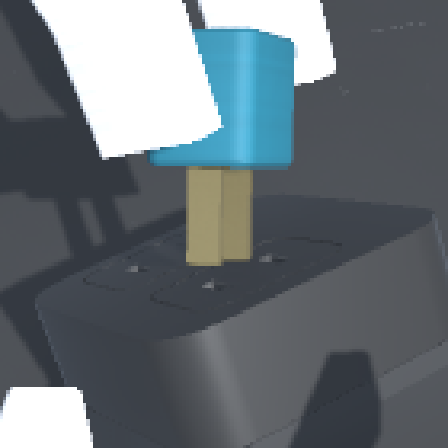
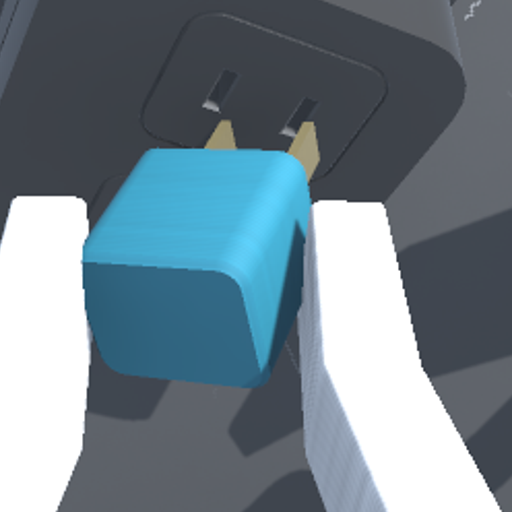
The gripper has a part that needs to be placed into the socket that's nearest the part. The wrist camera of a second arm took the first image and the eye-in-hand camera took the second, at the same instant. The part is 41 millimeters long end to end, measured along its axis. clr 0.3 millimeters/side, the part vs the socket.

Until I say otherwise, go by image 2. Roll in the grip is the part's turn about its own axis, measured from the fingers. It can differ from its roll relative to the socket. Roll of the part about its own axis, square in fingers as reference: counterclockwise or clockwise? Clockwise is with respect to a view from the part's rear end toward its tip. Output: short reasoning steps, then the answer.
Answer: Across its tip, its midline runs from (225, 137) to (317, 139)
Square in the fingers, that would run from (224, 128) to (317, 149)
So it's rolled about 13° counterclockwise
=> Counterclockwise
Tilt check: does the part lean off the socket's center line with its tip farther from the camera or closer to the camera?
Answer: Farther
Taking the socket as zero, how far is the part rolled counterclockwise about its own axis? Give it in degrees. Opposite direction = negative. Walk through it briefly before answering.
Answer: Across its tip, its midline runs from (225, 137) to (317, 139)
Matched to the socket, that would run from (229, 112) to (311, 164)
So it's rolled about 38° counterclockwise
=> 38
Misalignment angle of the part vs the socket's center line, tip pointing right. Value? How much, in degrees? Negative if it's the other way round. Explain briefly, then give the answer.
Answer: Tip at (270, 138)
30 mm back along its center line: (199, 267)
If it were straight, that would be at (277, 299)
The difference has a component of 75.2 px left
At about 7.77 px/mm, that's 75.2 / 7.77 = 9.7 mm
Its rear end leans asin(9.7 / 30) = 19° that way, so its tip points right
=> 19
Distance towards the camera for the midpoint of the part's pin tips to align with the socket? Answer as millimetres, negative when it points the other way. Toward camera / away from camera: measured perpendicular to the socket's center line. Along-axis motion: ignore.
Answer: 4.3
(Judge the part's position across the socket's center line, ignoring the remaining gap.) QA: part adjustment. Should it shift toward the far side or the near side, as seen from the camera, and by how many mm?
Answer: Near side, 4.3 mm
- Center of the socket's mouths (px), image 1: (245, 271)
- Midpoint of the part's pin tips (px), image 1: (218, 262)
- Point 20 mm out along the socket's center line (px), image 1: (213, 168)
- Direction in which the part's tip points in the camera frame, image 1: [-0.03, 0.96, 0.29]
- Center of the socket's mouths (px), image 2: (261, 104)
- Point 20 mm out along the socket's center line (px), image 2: (264, 205)
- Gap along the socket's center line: 2.7 mm
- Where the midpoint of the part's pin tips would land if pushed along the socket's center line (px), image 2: (270, 125)
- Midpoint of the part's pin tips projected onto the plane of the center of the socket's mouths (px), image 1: (223, 276)
